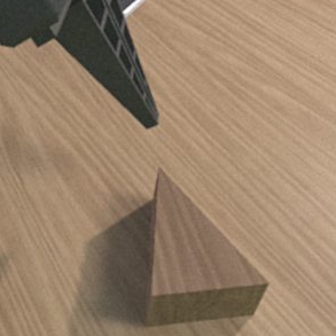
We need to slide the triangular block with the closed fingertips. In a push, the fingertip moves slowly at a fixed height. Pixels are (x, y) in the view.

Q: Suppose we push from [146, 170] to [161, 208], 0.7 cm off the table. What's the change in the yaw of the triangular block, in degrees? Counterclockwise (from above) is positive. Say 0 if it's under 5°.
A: 0
